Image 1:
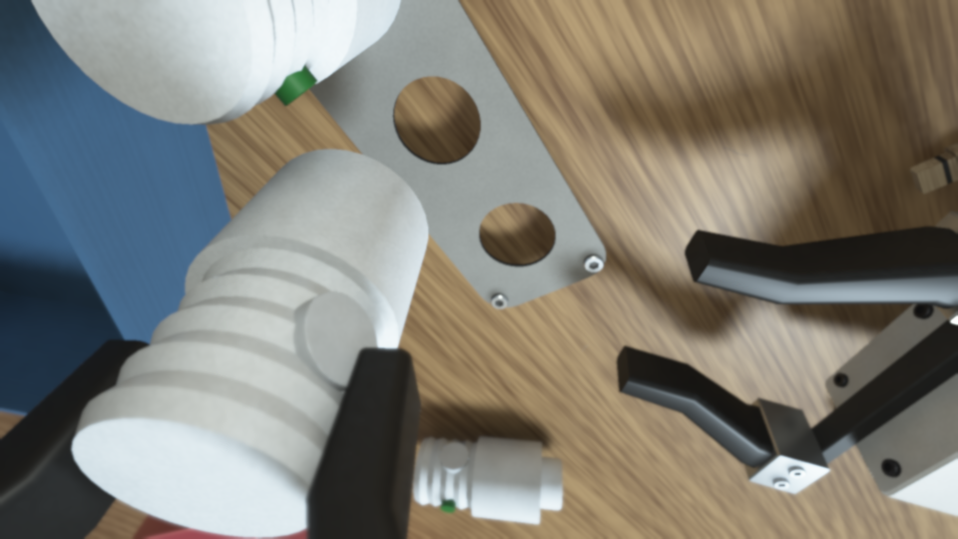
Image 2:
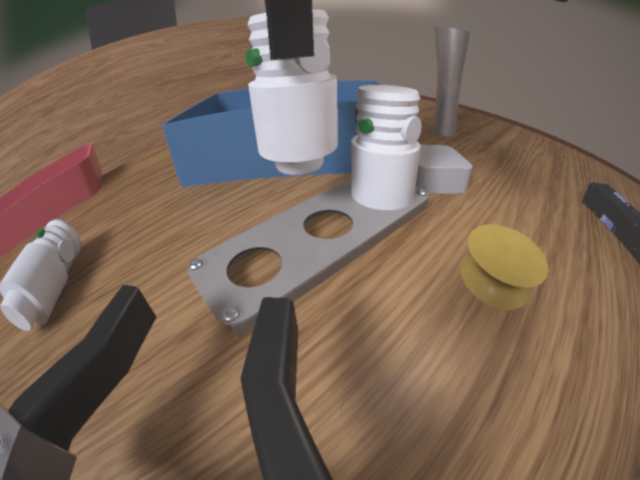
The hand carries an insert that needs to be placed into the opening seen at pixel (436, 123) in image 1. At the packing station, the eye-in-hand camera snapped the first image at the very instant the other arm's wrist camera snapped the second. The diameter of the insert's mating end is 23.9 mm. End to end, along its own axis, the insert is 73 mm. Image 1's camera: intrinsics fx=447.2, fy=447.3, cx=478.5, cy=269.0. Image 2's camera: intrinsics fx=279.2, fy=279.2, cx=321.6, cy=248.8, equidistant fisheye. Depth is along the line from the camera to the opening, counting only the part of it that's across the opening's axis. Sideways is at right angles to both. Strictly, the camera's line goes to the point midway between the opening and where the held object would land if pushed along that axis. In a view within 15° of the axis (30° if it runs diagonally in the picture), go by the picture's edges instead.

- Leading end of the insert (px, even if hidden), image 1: [361, 203]
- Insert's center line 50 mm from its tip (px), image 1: [277, 351]
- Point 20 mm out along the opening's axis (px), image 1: [420, 152]
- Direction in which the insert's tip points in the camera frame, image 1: [0.08, -0.62, 0.78]
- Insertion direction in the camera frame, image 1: [0.13, -0.62, 0.78]
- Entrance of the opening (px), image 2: [328, 223]
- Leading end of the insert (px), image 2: [299, 164]
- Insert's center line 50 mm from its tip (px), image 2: [291, 63]
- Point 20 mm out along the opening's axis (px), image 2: [326, 188]
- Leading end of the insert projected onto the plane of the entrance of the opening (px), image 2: [304, 210]
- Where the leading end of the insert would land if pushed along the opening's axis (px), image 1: [391, 157]
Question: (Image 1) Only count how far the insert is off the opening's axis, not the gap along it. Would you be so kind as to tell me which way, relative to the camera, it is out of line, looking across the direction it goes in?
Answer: Away from the camera
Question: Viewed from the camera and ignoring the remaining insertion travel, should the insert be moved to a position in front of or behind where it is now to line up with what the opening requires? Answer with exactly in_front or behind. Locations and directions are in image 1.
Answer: in_front
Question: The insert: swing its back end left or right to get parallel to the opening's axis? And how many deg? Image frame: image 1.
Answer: Left, 2.4°
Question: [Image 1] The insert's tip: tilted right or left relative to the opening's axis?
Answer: Left
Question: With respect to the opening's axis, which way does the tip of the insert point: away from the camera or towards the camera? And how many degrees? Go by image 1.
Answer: Away, 2.0°
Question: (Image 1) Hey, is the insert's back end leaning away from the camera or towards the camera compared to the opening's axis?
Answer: Towards
